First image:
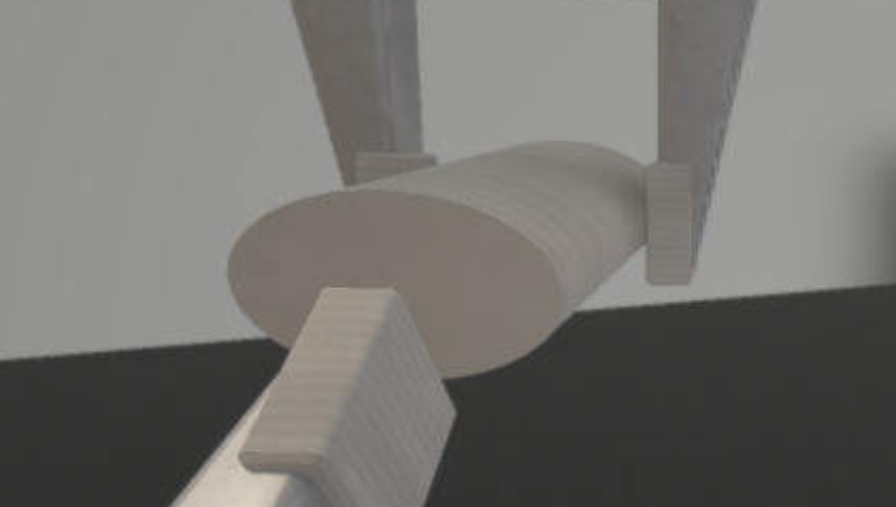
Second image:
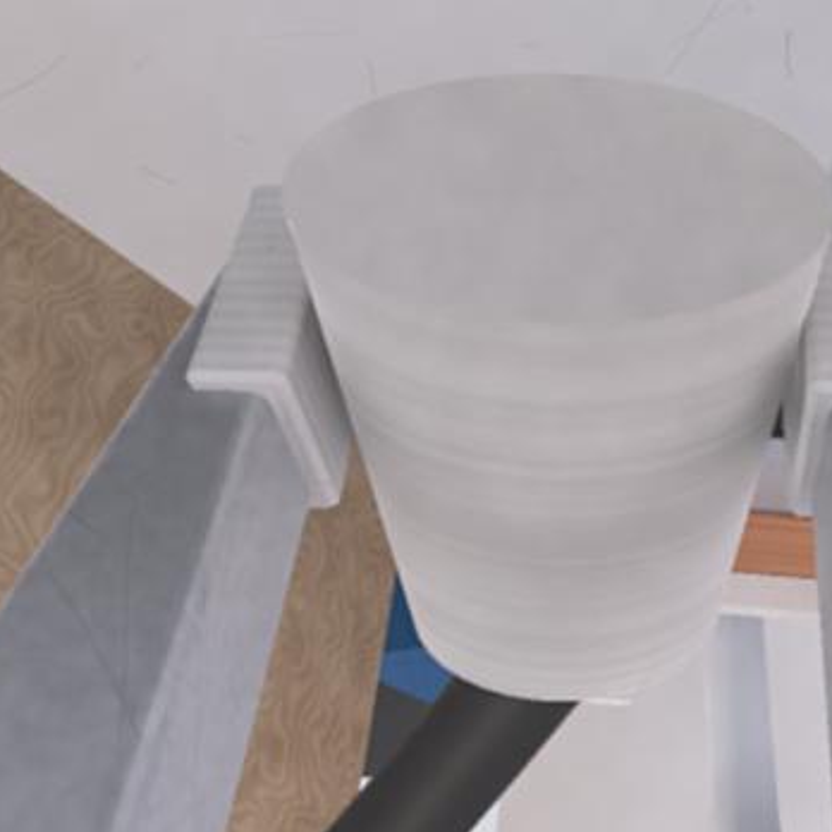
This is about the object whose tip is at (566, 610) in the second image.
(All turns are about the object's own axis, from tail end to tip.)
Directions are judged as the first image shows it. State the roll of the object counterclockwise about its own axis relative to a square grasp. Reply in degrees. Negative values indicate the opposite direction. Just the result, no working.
-1.6
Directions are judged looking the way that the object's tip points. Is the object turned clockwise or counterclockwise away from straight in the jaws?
Counterclockwise
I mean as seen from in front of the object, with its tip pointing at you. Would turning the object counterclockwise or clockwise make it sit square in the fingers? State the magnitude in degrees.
1.6° counterclockwise
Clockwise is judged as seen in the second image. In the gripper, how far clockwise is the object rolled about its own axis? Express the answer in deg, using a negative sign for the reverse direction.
-1.6
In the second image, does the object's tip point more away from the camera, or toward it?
Away
